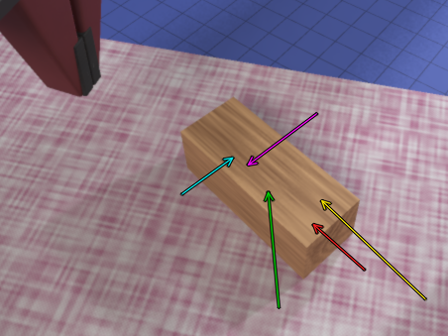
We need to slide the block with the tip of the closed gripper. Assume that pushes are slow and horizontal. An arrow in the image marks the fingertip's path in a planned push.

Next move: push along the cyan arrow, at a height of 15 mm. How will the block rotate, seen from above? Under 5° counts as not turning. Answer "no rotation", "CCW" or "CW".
CW
